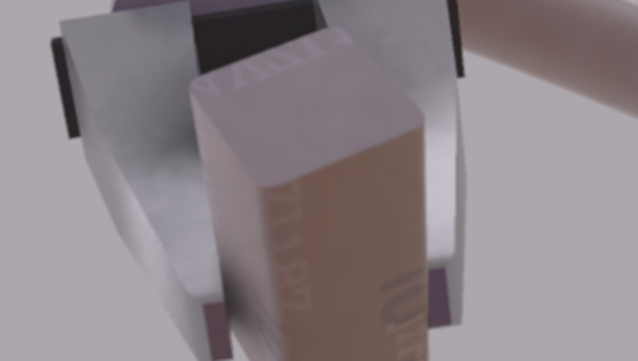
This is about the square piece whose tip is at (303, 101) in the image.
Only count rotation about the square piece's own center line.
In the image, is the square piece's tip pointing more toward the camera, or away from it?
Toward

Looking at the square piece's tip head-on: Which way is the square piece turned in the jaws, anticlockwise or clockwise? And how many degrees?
18.8° anticlockwise

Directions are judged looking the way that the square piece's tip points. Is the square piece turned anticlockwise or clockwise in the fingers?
Clockwise
